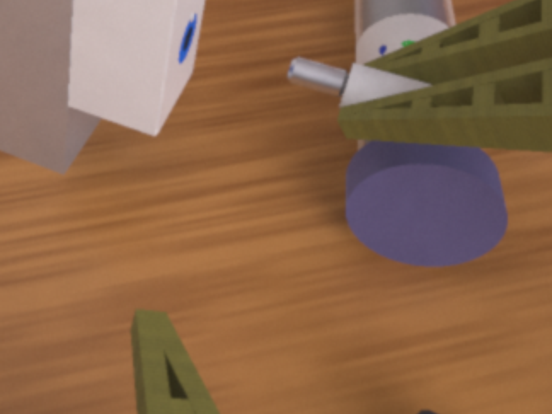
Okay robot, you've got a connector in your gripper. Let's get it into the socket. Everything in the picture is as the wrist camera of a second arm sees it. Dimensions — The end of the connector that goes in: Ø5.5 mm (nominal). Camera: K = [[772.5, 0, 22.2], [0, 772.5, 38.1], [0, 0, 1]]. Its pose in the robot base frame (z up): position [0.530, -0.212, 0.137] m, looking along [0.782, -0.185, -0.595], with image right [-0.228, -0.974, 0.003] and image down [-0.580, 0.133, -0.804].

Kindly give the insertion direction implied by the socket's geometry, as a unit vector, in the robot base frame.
[0.66, 0.75, 0.00]

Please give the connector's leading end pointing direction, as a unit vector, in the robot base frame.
[0.66, 0.75, 0.00]

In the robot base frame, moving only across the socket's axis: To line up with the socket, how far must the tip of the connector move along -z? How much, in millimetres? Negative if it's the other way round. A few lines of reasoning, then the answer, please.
Move down in the image ≈ 0.0 mm, along [-0.45, 0.39, -0.81]
Move farther from the camera ≈ -0.1 mm, along [0.61, -0.53, -0.59]
z: 0.0 × -0.81 + -0.1 × -0.59 = 0.1 mm
=> -0.1

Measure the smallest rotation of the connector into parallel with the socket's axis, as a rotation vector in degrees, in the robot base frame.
[0, 0, 0]

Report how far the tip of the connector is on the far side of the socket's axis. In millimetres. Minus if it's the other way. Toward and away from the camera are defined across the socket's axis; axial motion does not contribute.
0.1
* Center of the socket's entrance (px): [187, 38]
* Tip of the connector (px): [290, 68]
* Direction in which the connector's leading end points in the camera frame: [-0.88, -0.28, 0.38]
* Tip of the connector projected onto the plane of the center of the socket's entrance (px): [187, 38]
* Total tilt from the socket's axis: 0°
